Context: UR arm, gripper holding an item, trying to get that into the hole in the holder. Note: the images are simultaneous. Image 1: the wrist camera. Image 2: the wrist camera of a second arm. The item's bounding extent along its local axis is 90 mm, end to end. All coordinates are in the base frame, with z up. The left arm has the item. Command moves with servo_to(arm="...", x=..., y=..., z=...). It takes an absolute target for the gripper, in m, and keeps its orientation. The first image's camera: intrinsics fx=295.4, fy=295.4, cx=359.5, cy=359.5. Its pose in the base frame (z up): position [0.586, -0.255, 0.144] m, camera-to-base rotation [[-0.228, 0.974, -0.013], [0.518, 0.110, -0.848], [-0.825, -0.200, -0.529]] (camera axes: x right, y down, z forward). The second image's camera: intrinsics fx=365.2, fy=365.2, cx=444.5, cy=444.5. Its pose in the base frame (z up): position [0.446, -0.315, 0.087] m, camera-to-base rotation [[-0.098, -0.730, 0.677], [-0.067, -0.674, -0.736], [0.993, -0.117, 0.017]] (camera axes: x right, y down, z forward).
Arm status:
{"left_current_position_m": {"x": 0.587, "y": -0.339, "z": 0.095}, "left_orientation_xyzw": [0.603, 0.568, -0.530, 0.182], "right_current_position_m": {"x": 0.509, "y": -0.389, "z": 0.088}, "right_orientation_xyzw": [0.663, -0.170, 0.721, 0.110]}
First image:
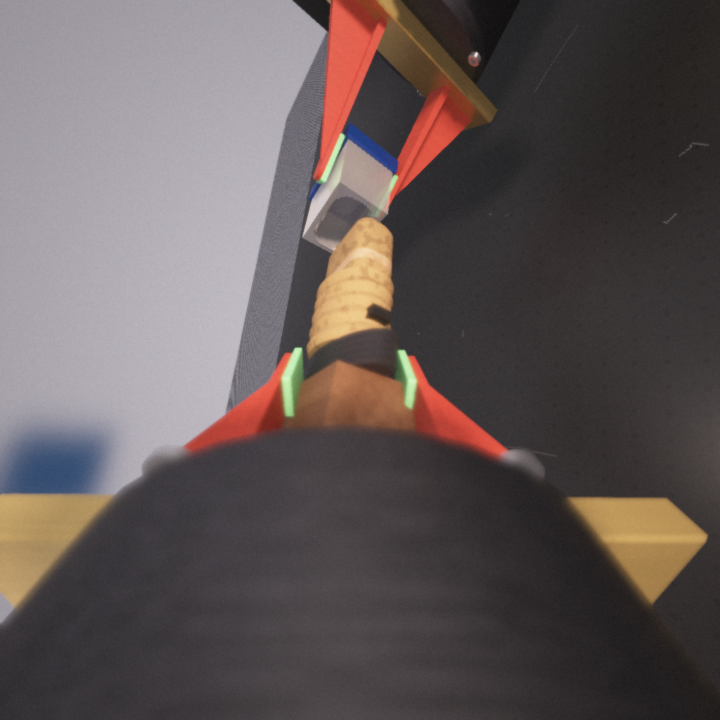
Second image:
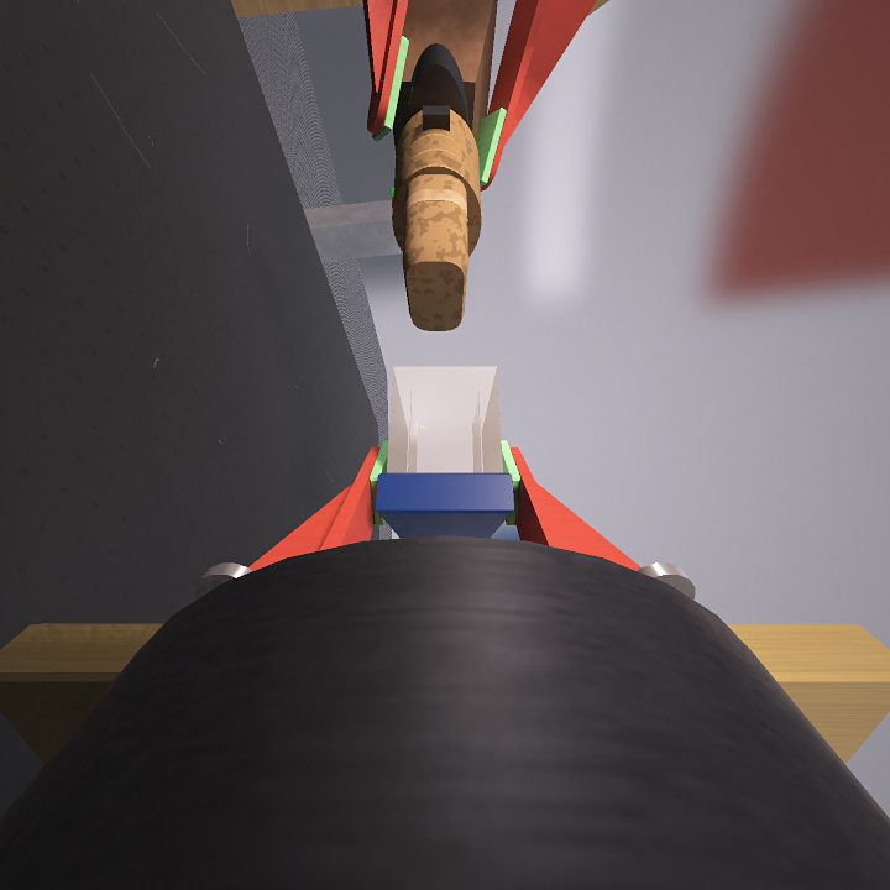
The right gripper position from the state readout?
{"x": 0.509, "y": -0.389, "z": 0.088}
